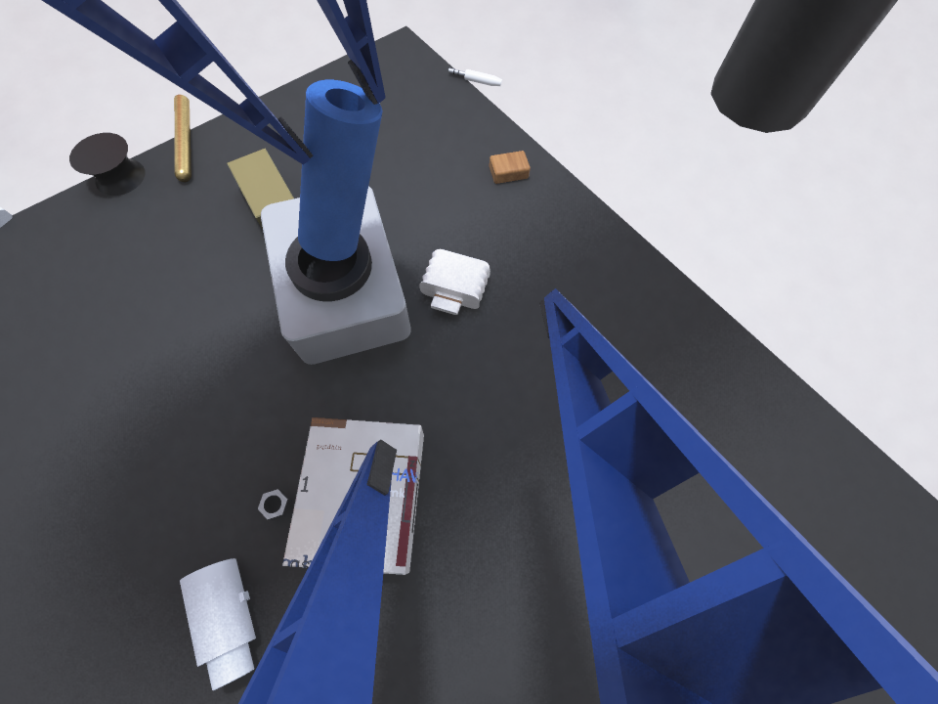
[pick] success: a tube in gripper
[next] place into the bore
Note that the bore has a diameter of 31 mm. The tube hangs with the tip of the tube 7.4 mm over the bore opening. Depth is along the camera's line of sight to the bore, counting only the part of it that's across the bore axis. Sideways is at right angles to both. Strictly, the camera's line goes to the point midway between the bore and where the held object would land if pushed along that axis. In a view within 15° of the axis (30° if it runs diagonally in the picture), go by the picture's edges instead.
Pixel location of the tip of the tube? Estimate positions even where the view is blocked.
(328, 240)
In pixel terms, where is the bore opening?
(327, 257)
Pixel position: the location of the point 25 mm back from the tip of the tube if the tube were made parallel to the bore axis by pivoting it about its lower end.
(314, 208)
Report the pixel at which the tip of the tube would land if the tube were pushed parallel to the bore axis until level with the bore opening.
(331, 248)
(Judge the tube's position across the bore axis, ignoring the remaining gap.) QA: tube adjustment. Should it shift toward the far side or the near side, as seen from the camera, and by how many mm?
Near side, 4.3 mm
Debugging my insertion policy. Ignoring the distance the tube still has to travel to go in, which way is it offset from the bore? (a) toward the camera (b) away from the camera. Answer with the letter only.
b
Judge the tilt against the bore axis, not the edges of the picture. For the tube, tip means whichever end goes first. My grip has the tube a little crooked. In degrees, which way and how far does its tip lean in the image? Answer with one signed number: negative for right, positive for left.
21°
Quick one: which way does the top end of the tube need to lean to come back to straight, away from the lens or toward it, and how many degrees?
Toward the lens, 5°
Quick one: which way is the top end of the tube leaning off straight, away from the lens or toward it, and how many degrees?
Away from the lens, 5°
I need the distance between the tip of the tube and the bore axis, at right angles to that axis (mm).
5.8
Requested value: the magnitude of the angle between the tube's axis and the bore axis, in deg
22
